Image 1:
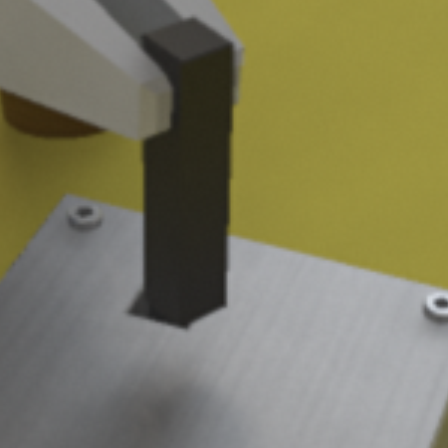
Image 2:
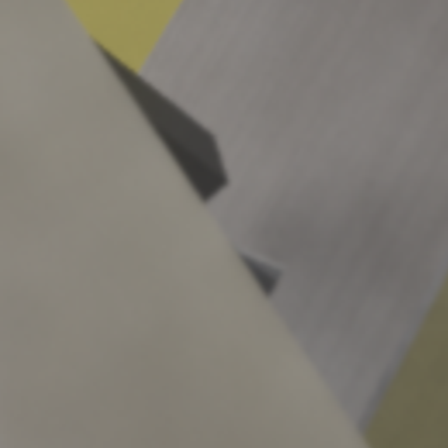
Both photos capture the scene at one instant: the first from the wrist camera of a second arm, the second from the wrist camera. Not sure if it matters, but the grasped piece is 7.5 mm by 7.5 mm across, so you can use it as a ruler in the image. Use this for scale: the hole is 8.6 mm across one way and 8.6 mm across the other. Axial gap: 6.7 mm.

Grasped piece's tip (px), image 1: (185, 304)
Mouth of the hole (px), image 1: (168, 301)
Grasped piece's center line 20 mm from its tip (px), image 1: (186, 176)
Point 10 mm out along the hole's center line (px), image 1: (170, 242)
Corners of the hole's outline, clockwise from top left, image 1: (150, 275), (209, 290), (186, 328), (126, 312)
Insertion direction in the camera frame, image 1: [-0.07, 0.75, 0.66]
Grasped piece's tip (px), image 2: (196, 183)
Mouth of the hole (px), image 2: (234, 297)
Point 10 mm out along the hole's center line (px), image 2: (159, 243)
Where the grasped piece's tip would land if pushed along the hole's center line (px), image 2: (243, 219)
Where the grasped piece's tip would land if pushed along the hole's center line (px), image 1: (183, 343)

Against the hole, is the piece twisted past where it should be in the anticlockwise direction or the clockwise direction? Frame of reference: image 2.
clockwise

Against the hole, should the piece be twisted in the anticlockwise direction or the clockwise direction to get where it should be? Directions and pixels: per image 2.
anticlockwise

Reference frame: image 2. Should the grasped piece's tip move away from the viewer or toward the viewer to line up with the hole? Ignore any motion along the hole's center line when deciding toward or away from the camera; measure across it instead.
Toward

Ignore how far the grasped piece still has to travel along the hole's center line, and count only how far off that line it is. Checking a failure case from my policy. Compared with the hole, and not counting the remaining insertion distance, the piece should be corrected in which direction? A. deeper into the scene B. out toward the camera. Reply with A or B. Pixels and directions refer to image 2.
B

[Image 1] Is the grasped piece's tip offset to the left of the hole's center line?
No
